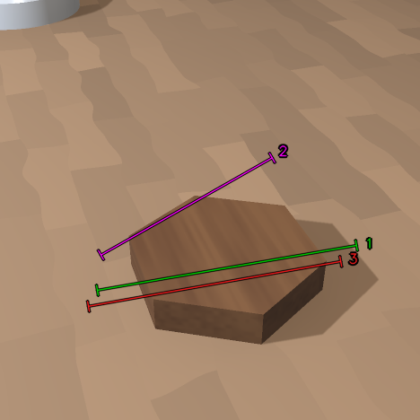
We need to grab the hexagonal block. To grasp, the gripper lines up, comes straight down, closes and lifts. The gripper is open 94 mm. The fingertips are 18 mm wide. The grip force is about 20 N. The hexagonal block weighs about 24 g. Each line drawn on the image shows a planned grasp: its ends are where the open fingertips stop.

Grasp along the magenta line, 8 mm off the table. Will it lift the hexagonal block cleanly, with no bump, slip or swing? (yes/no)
no
